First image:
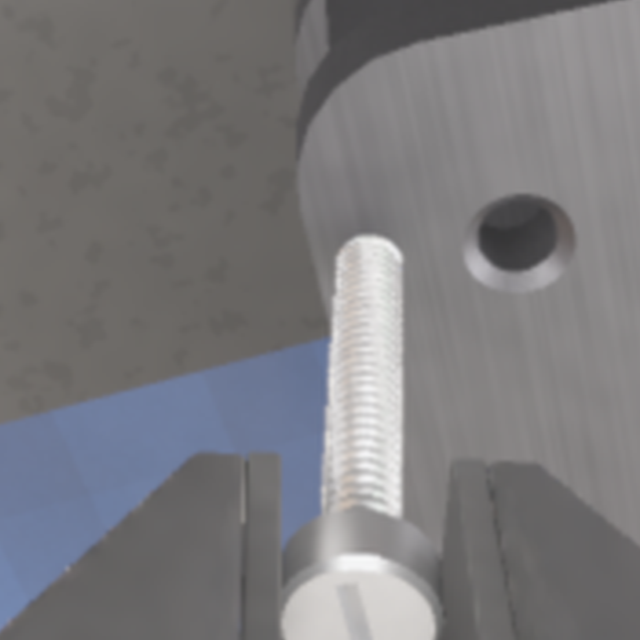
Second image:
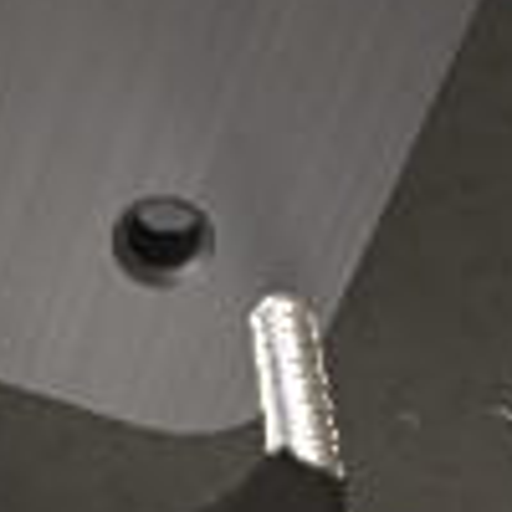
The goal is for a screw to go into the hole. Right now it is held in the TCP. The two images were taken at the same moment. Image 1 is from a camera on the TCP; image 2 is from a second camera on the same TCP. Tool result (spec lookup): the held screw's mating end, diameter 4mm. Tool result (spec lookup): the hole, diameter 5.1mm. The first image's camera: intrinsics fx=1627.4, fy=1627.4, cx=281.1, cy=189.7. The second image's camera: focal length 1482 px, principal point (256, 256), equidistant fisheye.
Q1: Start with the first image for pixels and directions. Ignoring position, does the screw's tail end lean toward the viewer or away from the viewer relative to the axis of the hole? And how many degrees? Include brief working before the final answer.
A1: If it were straight, the screw would be seen about 30° from end-on
It's seen about 31° from end-on
Its tail end leans 31 - 30 = 1° away from the viewer, so its tip points toward the viewer
So: Away, 1°

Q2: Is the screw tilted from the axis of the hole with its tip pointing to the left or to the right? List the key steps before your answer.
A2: Tip at (369, 261)
30 mm back along its center line: (358, 607)
If it were straight, that would be at (400, 593)
The difference has a component of 44.0 px to the left
At about 22.16 px/mm, that's 44.0 / 22.16 = 2.0 mm
Its tail end leans asin(2.0 / 30) = 4° that way, so its tip points to the right
So: Right

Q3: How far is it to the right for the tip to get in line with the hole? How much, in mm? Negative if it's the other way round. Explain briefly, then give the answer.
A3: Tip at (369, 261), hole at (519, 244)
Gap along the axis ≈ 1.4 mm
Pushed straight in, it lands at (368, 250)
Its miss has a component of 149.9 px to the left
Scale that way ≈ 16.2 px/mm
Offset = 149.9 / 16.2 = 9.3 mm
So: 9.3
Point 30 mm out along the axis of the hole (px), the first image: (604, 564)
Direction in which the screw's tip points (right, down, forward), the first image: [0.06, -0.48, 0.87]
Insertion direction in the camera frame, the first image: [0.00, -0.46, 0.89]
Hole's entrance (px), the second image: (163, 243)
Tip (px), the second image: (283, 316)
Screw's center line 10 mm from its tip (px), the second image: (296, 399)
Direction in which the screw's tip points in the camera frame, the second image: [-0.06, -0.47, 0.88]
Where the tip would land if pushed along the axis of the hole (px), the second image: (283, 306)

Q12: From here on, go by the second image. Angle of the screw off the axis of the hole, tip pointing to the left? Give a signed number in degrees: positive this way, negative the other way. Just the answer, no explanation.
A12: 4

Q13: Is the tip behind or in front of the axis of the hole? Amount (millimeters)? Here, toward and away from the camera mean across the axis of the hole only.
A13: Behind, 4.4 mm

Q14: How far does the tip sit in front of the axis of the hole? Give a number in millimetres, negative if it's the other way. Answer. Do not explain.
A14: -4.4
